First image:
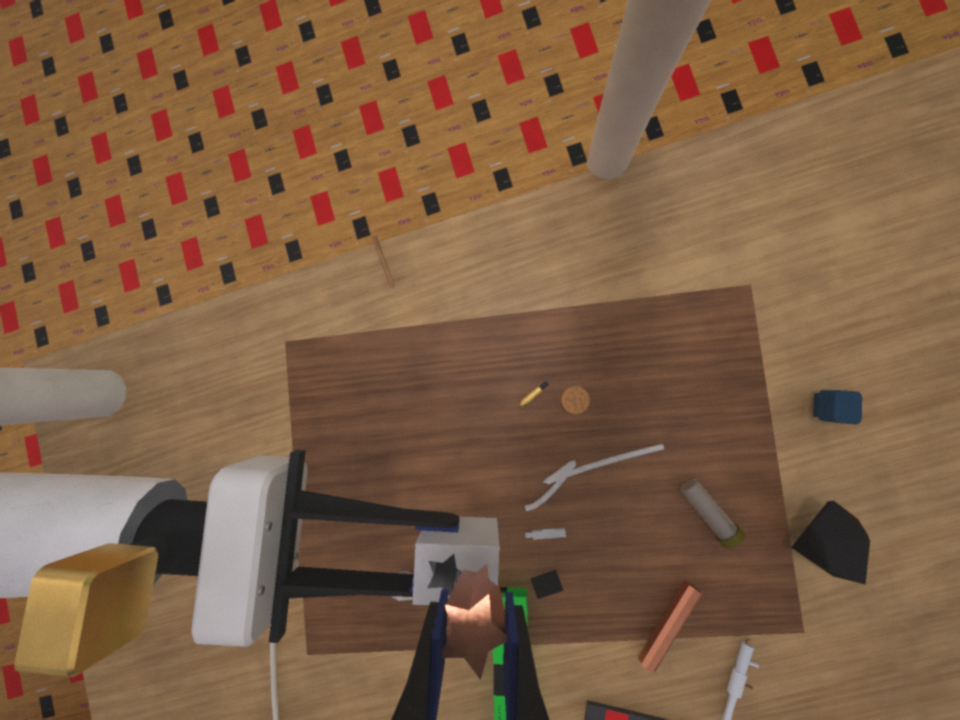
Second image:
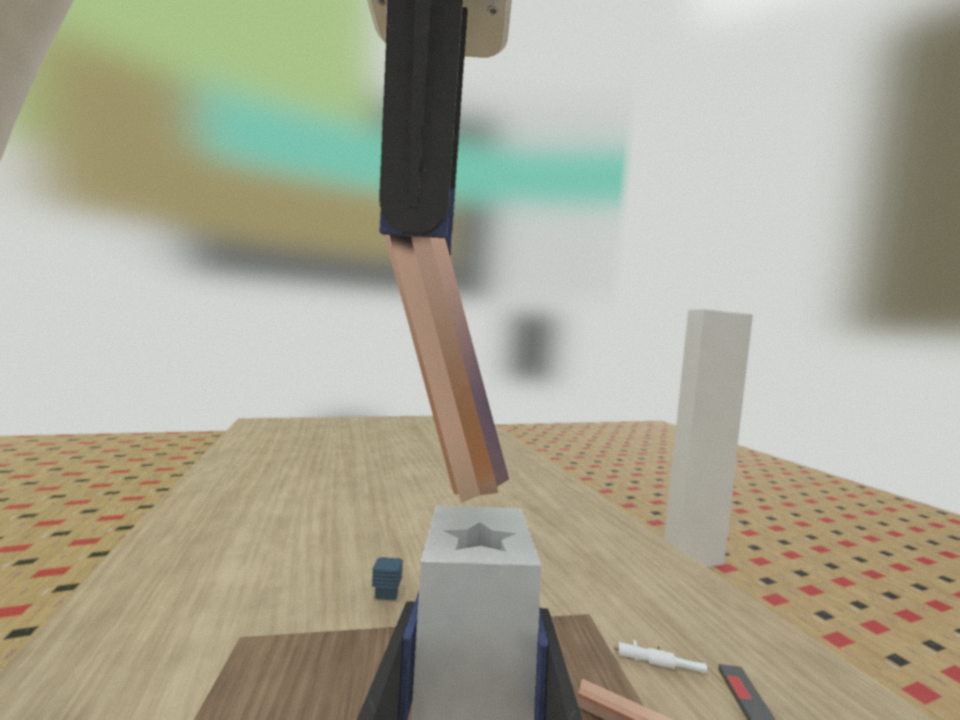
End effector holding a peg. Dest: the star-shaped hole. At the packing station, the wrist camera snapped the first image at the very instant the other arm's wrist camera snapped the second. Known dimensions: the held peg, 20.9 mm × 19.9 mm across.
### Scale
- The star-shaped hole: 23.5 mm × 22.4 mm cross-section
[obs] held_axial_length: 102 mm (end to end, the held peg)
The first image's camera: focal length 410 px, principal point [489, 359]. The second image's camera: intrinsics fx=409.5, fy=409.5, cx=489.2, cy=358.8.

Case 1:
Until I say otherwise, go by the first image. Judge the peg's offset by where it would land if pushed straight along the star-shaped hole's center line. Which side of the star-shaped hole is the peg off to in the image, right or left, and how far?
Right, 17.7 mm
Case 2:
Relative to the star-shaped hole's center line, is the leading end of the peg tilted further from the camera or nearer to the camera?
further
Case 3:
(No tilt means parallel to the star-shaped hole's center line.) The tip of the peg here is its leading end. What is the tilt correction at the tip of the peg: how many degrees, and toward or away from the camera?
18° toward the camera
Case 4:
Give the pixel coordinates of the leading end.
[478, 585]
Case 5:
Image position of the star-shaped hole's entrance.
[446, 575]
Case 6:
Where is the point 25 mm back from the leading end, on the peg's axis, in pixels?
[477, 592]
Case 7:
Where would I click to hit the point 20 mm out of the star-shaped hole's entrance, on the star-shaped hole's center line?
[442, 593]
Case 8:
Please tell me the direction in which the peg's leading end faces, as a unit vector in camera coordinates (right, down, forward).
[-0.01, 0.37, 0.93]
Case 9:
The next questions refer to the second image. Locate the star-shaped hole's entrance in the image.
[480, 536]
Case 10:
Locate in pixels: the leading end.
[481, 489]
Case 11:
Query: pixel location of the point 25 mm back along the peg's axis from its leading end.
[462, 420]
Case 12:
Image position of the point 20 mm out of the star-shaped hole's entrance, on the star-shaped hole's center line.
[483, 471]
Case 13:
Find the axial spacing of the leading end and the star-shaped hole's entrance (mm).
9.3
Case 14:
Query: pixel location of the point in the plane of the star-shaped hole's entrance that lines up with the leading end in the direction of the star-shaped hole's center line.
[479, 516]
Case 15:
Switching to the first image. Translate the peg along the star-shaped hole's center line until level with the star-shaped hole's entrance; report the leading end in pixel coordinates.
[478, 576]
